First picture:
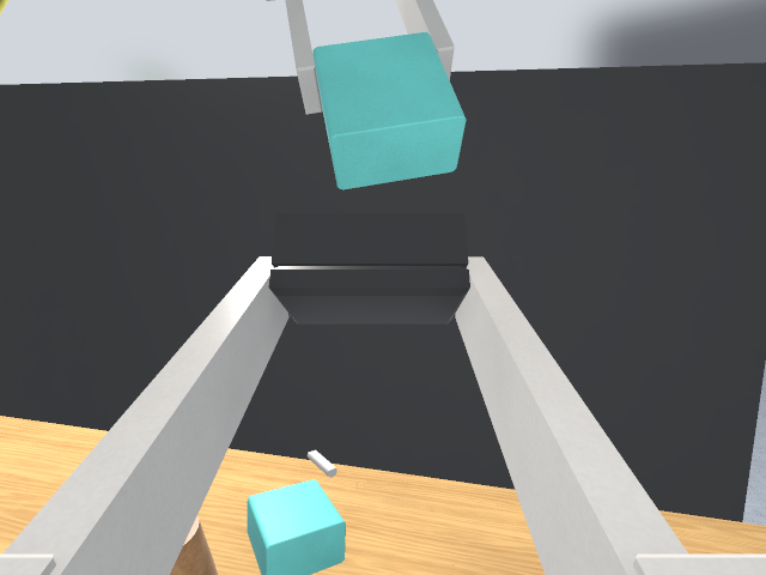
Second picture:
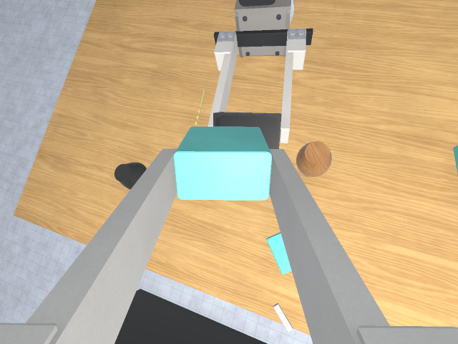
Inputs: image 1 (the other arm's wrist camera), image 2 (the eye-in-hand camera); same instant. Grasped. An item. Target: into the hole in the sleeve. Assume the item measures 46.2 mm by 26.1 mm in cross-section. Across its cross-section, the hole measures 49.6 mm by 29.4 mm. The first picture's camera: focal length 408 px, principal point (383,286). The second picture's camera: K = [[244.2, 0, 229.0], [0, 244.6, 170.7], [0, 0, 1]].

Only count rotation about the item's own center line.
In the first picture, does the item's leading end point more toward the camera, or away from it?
Toward
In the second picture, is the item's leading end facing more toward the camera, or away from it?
Away
